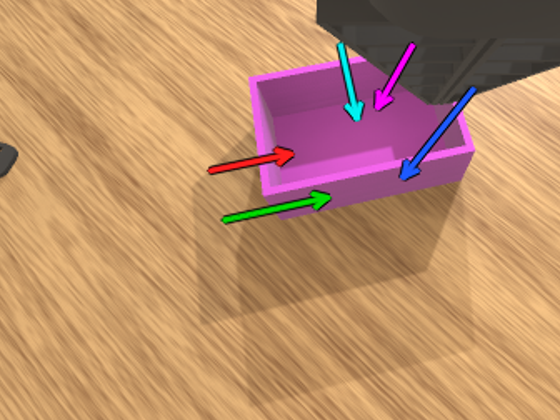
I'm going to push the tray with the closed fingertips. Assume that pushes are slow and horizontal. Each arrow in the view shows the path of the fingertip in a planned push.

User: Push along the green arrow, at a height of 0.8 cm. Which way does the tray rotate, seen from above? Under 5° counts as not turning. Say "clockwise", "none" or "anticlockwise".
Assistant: anticlockwise
